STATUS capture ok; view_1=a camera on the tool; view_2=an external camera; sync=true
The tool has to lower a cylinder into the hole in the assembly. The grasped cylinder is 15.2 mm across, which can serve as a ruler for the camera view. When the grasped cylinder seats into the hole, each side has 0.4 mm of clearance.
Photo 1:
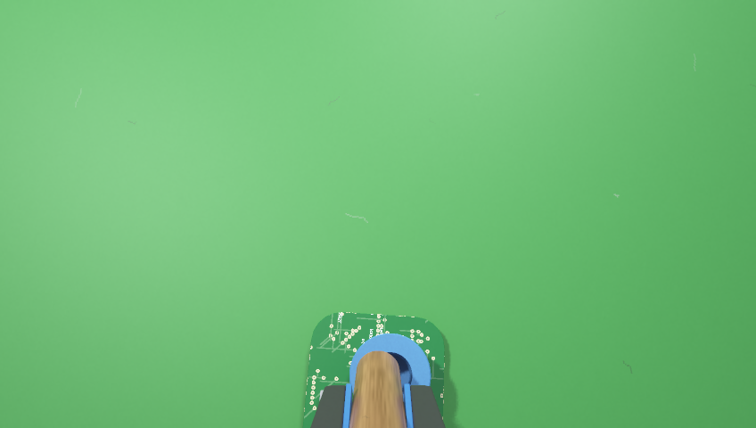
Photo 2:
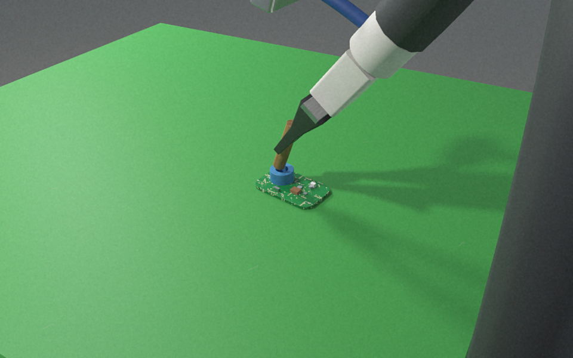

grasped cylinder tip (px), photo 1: (377, 372)
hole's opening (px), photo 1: (390, 375)
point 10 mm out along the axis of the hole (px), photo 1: (391, 375)
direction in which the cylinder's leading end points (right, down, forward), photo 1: [0.00, -0.04, 1.00]
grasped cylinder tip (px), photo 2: (278, 165)
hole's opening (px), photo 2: (281, 168)
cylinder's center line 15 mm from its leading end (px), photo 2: (282, 156)
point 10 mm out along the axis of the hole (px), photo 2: (281, 161)
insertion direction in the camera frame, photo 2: [0.01, 0.83, 0.56]
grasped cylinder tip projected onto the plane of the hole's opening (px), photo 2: (279, 170)
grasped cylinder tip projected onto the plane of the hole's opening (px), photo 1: (377, 372)
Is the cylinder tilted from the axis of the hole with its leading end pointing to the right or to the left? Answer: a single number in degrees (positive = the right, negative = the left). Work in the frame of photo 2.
-15
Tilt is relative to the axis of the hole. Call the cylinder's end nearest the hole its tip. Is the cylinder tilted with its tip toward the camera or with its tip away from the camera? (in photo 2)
It's tilted 12° with its tip away from the camera.
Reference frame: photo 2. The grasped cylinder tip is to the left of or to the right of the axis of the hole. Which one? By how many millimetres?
3.4 mm left
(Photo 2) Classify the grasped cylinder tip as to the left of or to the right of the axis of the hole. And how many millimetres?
3.4 mm left
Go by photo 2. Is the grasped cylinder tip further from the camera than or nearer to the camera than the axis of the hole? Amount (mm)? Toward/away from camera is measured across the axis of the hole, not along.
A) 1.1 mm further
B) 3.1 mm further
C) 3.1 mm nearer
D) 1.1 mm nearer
C
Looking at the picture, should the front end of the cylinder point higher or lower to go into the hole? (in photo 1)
lower
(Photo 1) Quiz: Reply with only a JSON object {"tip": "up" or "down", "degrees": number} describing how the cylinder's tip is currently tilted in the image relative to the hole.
{"tip": "up", "degrees": 19}
